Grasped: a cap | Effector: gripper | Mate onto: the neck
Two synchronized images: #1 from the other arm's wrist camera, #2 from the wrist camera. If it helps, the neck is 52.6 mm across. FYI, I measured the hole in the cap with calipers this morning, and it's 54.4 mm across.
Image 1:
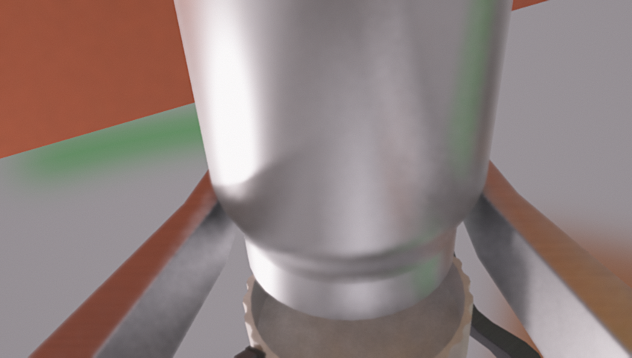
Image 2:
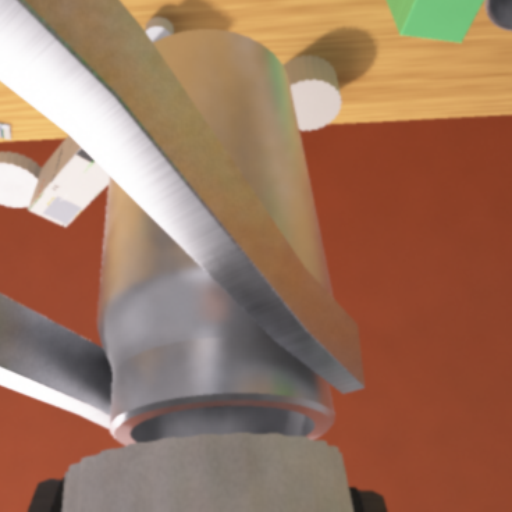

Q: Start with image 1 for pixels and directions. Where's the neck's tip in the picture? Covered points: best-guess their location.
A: [349, 242]

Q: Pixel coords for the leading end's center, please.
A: [356, 289]

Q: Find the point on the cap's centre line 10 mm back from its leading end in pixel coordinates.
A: [357, 314]

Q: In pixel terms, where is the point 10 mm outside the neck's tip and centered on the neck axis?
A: [350, 269]

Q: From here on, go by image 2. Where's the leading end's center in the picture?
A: [204, 470]

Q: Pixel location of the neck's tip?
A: [222, 432]

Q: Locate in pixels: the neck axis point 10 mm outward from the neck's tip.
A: [225, 480]

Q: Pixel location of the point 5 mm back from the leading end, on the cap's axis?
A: [206, 496]

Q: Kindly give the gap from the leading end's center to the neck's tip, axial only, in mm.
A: 8.9

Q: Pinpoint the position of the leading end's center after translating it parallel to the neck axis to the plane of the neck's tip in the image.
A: [203, 425]

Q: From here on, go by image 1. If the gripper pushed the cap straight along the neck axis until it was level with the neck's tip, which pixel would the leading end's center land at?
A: [355, 264]

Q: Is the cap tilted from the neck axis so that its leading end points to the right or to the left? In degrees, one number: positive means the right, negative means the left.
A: -2

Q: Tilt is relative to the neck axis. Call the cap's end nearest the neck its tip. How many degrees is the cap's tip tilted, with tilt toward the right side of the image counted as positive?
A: -2°

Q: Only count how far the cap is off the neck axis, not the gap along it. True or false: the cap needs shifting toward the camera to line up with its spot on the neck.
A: False

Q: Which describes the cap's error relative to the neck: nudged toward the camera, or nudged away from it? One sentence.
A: It's nudged toward the camera.

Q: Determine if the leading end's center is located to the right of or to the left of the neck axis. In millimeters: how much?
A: 1.3 mm right

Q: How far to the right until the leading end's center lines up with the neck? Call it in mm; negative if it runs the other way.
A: -1.3
